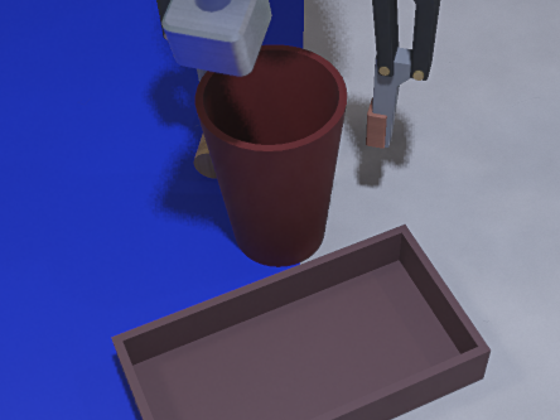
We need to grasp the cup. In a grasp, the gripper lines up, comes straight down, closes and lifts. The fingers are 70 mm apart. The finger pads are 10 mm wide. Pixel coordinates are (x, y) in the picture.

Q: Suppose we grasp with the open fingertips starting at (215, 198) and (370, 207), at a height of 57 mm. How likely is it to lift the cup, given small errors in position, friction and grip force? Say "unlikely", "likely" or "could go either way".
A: unlikely
